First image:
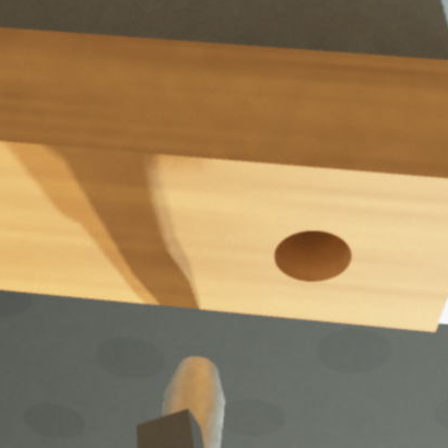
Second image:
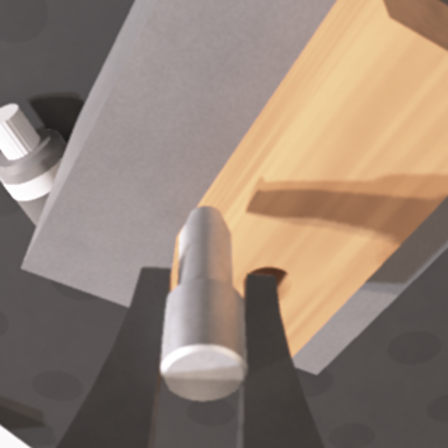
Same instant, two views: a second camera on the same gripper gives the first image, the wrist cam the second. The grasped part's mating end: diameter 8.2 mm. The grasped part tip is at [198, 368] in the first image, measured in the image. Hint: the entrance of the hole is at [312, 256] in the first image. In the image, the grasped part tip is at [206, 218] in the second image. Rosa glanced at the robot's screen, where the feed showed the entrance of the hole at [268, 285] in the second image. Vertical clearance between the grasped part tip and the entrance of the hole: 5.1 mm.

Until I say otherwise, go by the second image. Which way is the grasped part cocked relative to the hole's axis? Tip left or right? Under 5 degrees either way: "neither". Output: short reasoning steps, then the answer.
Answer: Tip at [206, 218]
30 mm back along its center line: [204, 366]
If it were straight, that would be at [192, 371]
The difference has a component of 11.3 px right
At about 7.76 px/mm, that's 11.3 / 7.76 = 1.5 mm
Its back end leans asin(1.5 / 30) = 3° that way, so its tip points left
Answer: neither

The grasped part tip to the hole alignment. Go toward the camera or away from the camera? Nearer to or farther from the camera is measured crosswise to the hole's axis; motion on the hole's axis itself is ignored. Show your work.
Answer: The second image: tip at [206, 218], hole at [268, 285]
The first image: tip at [198, 368], hole at [312, 256]
Let g be the gap along the axis, d the offset away from the second image's camera, and s the offset to the right in the second image
s ≈ -11.2 mm
In the second image it looks -11.0 mm out along the axis: 0.73 g + 0.68 d + 0.04 s = -11.0
In the first image it looks -16.6 mm across the axis (right is positive): 0.96 d - 0.3 s = -16.6
Solving: g = 4.9 mm, d = -20.8 mm
Answer: Away

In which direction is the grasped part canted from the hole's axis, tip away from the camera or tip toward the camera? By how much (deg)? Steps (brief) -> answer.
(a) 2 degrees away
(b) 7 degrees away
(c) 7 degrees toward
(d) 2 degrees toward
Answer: If it were straight, the grasped part would be seen about 41° from end-on
It's seen about 39° from end-on
Its back end leans 41 - 39 = 2° toward the camera, so its tip points away from the camera
Answer: a
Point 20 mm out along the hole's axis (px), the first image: [320, 389]
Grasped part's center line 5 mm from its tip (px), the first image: [194, 398]
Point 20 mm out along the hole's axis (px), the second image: [270, 373]
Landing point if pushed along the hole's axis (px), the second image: [208, 198]
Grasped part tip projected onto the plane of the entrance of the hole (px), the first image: [199, 339]
